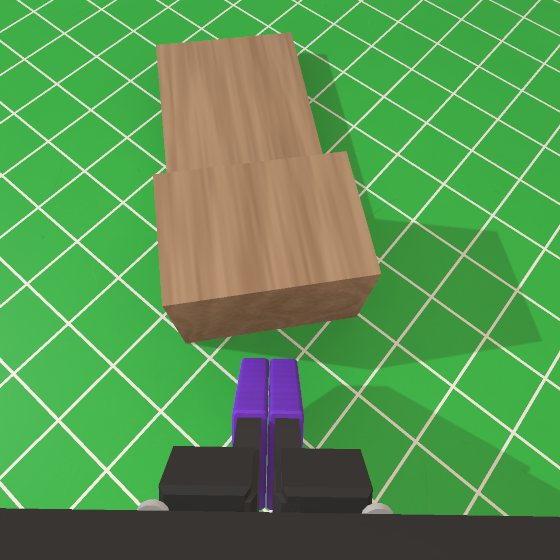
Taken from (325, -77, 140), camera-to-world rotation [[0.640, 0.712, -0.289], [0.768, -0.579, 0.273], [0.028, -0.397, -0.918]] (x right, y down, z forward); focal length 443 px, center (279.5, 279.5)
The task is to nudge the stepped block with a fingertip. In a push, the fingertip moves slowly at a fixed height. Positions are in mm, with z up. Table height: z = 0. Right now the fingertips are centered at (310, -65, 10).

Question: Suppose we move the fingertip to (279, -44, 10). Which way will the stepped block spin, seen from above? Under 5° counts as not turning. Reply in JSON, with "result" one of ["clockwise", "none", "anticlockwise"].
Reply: {"result": "none"}

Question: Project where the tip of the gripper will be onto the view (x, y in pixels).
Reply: (258, 279)

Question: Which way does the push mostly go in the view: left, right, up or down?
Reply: up

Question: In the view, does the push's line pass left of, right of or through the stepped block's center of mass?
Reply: Through it
